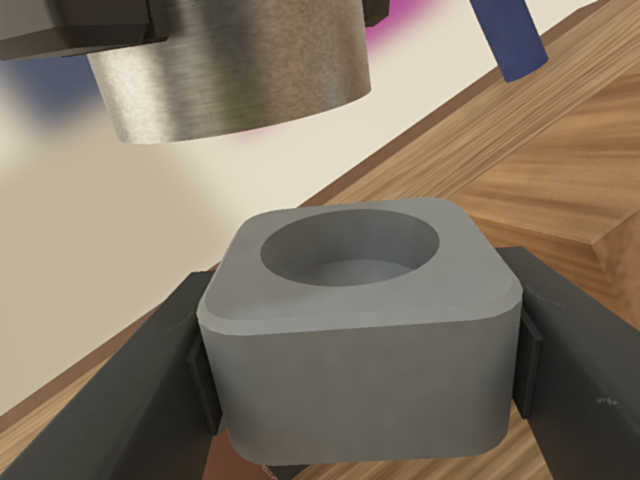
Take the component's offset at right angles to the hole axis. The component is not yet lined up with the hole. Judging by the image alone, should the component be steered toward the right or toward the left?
Toward the right
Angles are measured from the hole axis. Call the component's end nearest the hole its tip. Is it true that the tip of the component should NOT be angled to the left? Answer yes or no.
no
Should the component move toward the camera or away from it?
away
